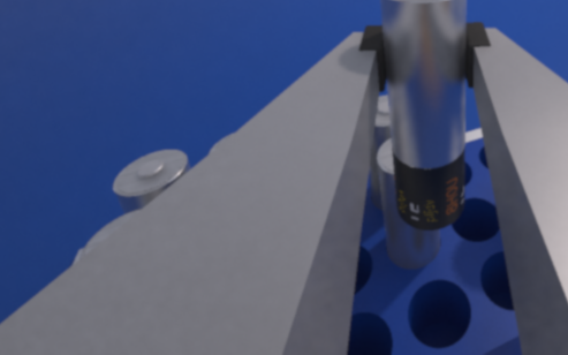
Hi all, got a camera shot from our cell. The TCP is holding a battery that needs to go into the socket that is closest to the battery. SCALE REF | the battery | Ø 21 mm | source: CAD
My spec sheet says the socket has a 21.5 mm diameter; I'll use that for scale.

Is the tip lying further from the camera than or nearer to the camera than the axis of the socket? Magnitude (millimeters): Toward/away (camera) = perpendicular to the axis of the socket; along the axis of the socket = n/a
Further, 5.5 mm
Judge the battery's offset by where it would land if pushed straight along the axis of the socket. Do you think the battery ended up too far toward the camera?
No
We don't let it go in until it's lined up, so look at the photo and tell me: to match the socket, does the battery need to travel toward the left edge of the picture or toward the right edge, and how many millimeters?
Toward the right edge, 1.2 mm
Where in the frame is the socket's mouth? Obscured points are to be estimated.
[439, 311]
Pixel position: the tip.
[430, 201]
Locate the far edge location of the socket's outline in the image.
[437, 279]
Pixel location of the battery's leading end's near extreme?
[431, 231]
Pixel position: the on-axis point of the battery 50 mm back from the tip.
[425, 58]
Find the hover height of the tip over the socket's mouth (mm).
44.1 mm
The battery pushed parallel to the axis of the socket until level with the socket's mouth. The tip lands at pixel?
[435, 294]
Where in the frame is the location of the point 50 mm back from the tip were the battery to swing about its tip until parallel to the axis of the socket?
[423, 58]
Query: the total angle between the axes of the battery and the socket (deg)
1 degree
